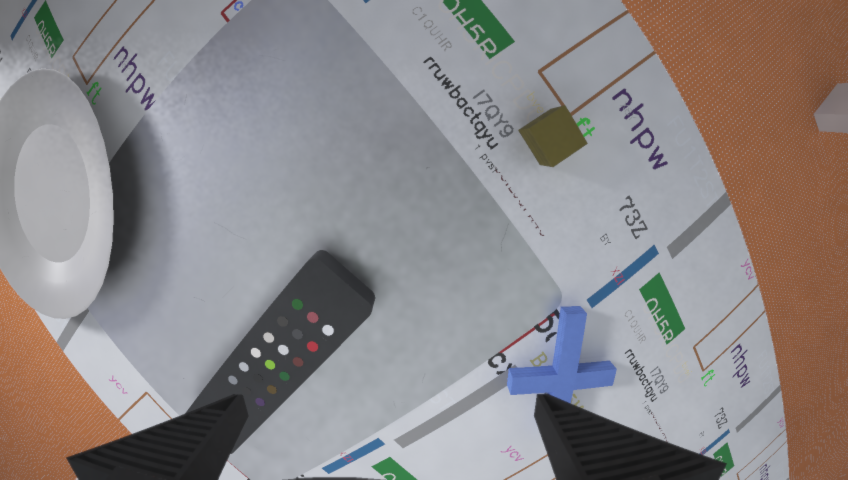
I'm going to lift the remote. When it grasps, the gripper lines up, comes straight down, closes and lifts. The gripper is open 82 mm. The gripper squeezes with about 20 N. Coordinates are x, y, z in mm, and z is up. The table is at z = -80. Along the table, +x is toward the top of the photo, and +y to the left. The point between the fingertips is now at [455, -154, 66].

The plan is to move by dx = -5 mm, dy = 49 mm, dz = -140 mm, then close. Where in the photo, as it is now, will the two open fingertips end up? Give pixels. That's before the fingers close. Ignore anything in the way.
[260, 273] and [389, 272]

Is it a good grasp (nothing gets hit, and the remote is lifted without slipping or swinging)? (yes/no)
no
